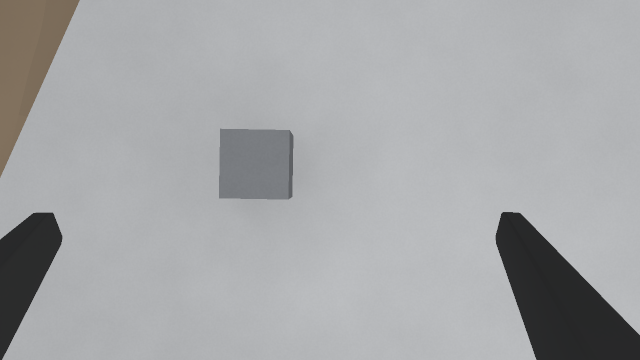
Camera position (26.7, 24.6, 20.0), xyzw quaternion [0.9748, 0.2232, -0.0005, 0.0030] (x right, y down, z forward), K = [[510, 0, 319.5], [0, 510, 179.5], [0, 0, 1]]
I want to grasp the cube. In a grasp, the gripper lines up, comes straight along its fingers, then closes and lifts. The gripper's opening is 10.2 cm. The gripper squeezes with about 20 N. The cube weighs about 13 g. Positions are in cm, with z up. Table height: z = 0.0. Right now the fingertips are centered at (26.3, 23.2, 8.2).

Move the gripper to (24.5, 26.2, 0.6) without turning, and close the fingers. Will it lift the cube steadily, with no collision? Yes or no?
Yes

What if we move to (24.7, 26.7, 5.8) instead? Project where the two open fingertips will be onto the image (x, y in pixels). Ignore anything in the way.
(105, 77) and (471, 77)

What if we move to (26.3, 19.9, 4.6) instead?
(72, 312) and (409, 312)

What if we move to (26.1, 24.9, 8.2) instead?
(82, 156) and (522, 156)
